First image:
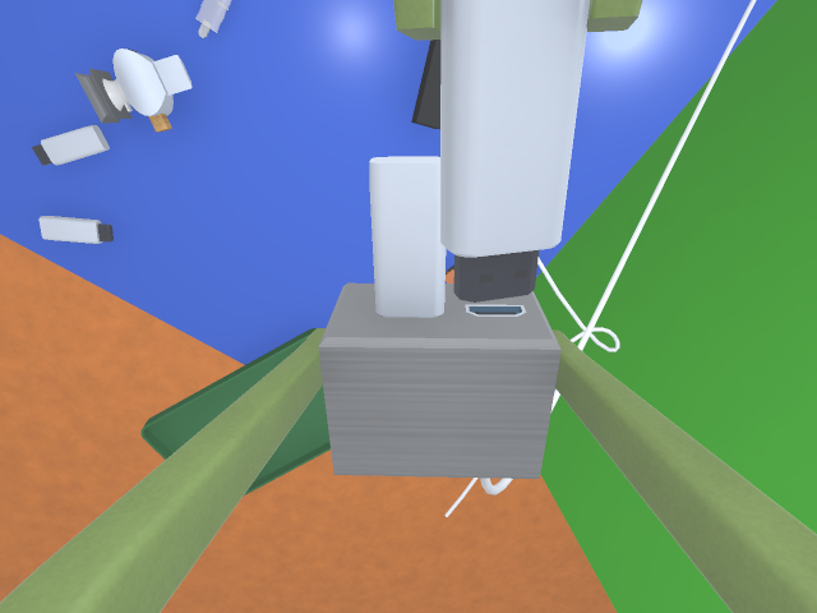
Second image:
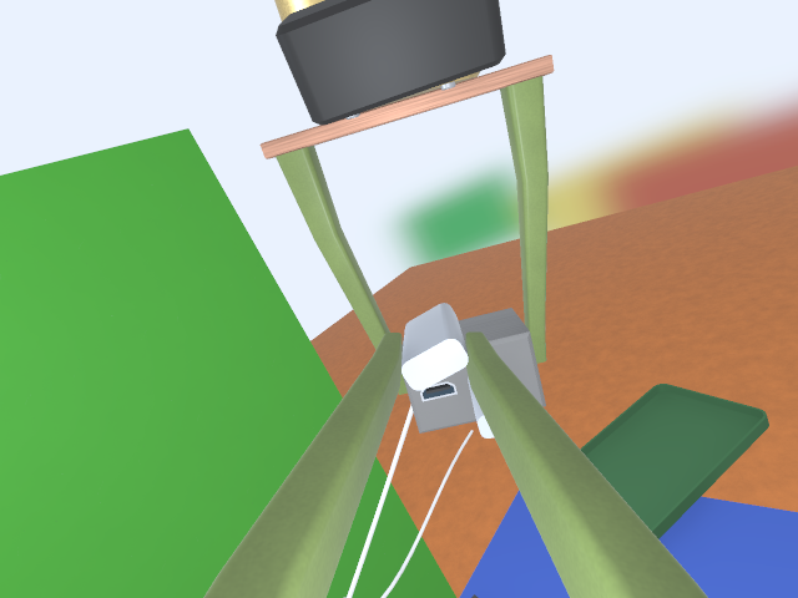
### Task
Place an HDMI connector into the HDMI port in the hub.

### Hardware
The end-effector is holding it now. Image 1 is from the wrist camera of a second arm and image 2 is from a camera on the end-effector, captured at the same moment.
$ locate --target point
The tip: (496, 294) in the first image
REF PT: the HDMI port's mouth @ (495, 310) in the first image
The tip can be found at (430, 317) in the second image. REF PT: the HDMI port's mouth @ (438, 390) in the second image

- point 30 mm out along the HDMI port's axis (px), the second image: (439, 423)
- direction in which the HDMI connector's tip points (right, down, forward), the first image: [0.03, 0.89, 0.45]
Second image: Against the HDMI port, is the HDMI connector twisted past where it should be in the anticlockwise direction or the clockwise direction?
anticlockwise
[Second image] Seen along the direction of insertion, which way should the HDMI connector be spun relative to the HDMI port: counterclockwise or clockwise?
It should be spun clockwise.
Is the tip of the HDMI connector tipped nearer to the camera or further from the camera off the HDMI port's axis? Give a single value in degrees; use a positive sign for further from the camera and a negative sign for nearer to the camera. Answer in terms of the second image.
-1
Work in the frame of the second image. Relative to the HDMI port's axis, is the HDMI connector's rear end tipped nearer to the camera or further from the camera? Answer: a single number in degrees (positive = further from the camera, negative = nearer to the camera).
1
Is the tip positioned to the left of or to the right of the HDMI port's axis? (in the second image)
left
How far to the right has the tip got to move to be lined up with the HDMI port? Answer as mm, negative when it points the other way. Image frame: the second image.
2.2
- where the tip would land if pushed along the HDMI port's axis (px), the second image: (430, 302)
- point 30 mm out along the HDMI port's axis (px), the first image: (505, 203)
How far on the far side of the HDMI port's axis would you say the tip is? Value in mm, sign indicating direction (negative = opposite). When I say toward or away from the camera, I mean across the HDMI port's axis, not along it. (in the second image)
-41.8
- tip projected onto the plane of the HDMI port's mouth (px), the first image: (486, 406)
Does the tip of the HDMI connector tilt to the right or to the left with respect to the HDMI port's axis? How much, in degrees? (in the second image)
1° left
